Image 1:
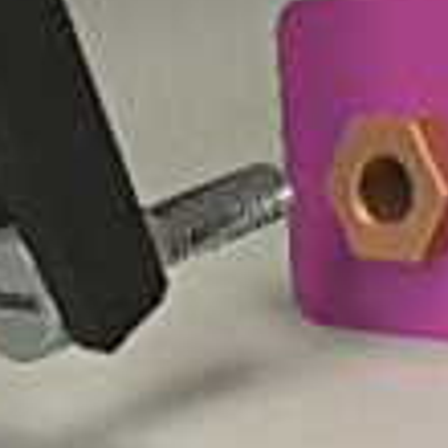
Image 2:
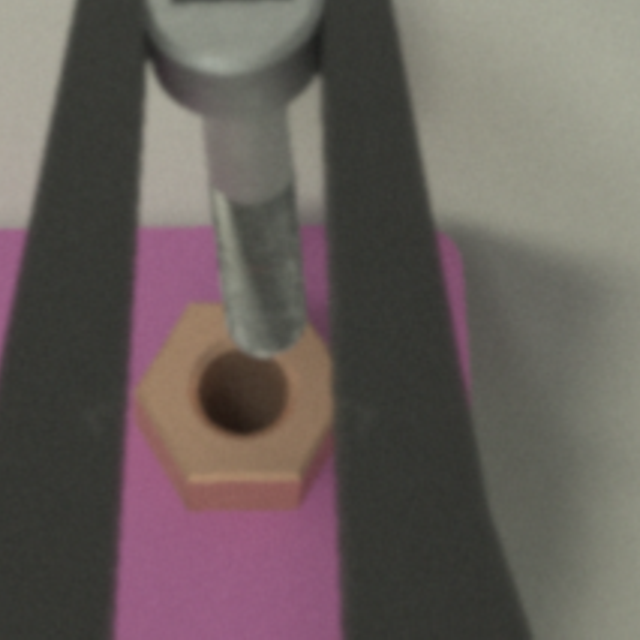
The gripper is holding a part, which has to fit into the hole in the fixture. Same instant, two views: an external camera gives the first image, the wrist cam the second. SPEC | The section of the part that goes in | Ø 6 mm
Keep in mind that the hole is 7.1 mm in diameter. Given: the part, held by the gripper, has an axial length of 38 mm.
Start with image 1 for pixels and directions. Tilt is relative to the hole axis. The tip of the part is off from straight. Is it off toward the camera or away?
away

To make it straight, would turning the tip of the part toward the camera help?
Yes
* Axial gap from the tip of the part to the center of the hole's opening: 15.7 mm
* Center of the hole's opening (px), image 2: [243, 386]
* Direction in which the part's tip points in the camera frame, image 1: [0.61, -0.41, 0.67]

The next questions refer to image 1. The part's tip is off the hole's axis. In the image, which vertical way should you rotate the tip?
Down

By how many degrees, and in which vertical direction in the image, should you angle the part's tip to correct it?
5° down
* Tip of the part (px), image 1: [270, 190]
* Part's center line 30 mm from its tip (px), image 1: [70, 274]
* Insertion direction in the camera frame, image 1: [0.67, -0.34, 0.66]
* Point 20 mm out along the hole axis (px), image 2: [245, 256]
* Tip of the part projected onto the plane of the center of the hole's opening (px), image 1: [368, 163]
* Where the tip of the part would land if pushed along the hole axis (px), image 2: [264, 421]
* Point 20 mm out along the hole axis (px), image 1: [254, 228]
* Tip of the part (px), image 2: [267, 321]

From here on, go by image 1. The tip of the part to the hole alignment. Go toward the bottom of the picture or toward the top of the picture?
Down

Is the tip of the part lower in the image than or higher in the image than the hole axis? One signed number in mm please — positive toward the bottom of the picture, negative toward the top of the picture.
-3.1
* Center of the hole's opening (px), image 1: [381, 191]

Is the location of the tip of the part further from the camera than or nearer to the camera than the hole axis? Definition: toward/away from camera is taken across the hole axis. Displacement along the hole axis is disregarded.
Further

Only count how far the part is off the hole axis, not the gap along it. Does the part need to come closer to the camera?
Yes.
